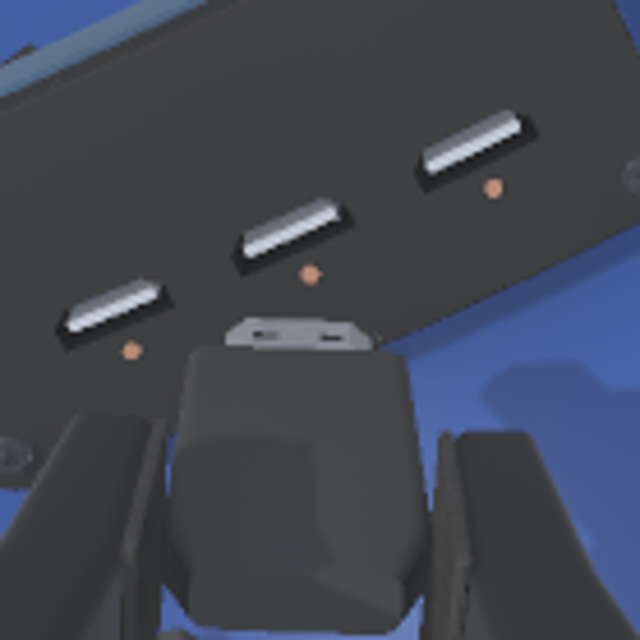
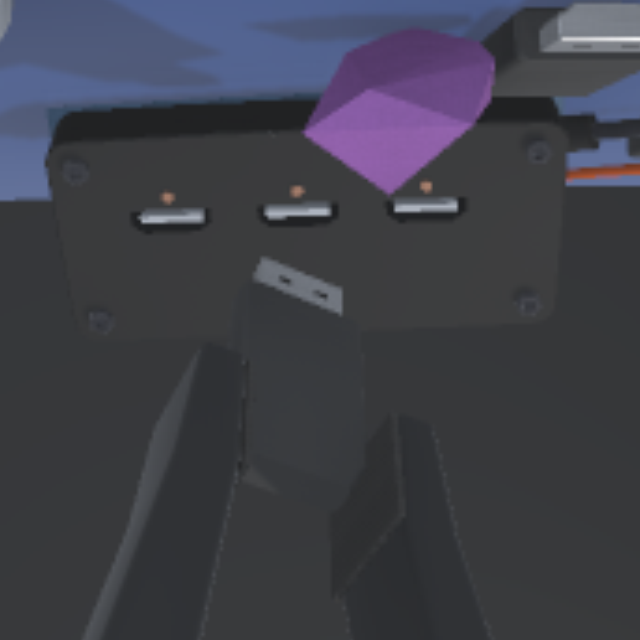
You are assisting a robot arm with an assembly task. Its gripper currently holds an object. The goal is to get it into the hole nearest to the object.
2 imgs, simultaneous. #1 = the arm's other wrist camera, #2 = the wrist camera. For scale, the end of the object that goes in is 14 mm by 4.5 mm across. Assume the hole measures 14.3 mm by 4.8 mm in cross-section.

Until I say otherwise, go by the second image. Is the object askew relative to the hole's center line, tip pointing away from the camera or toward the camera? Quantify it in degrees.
away, 2°

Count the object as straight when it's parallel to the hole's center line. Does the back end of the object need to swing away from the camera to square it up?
Yes

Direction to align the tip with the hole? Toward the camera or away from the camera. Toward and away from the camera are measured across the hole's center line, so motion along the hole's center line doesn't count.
away

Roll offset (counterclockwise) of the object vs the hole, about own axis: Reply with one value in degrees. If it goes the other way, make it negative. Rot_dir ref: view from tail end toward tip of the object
-29

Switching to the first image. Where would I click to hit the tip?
(297, 339)

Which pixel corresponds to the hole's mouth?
(289, 235)

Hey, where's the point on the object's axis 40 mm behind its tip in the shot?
(296, 554)

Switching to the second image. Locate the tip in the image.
(296, 283)

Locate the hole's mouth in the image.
(298, 215)

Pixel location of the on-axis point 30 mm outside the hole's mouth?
(298, 318)

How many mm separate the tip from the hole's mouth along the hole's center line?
24.4 mm

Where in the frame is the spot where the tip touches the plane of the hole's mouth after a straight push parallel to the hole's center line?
(296, 201)

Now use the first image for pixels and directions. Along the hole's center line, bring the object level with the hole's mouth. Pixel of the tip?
(302, 255)

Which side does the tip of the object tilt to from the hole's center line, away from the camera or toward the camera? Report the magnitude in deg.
toward, 1°

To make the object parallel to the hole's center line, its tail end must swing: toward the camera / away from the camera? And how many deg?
toward, 1°
